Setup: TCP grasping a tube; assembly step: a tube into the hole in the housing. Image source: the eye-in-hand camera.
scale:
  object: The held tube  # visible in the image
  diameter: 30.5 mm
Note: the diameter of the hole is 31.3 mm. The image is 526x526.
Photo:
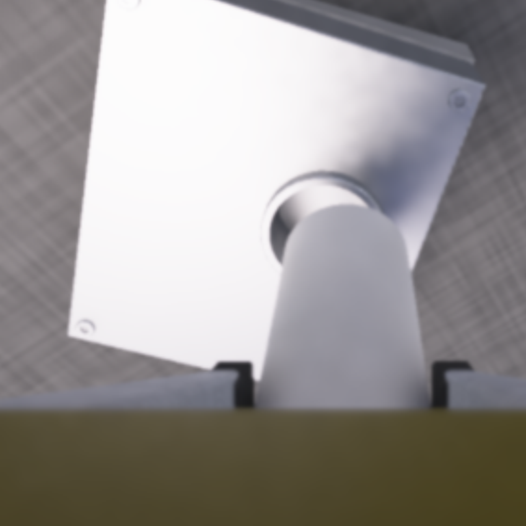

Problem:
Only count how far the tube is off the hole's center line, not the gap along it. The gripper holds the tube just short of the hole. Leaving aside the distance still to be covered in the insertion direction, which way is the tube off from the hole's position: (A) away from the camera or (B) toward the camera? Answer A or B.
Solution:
B
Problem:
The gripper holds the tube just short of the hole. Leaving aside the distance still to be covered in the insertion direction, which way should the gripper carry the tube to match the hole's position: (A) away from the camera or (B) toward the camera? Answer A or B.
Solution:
A
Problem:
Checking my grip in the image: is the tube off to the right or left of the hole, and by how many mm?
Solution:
Right, 6 mm
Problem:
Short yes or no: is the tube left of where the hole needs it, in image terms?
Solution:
No
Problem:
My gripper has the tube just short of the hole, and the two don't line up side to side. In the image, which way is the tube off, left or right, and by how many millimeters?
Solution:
Right, 6 mm
